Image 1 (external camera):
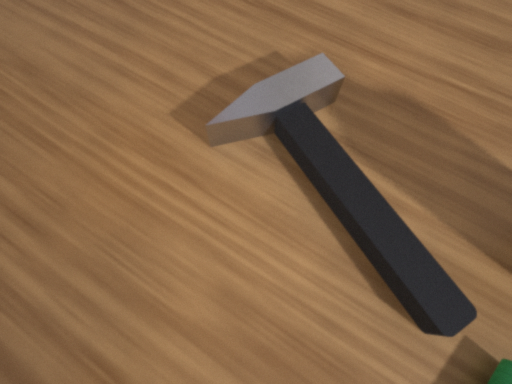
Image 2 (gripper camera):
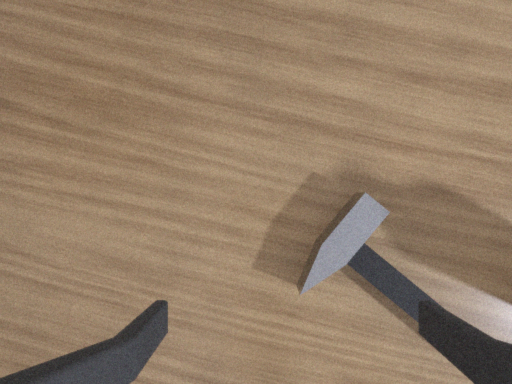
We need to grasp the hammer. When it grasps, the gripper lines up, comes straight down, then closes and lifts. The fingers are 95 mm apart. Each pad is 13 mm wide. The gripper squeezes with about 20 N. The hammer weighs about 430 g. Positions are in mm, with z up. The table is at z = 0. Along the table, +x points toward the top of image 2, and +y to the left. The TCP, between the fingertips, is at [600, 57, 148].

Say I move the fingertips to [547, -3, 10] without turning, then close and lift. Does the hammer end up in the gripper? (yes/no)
no

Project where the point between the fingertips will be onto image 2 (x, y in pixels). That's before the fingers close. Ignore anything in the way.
[344, 308]

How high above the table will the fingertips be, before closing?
10 mm
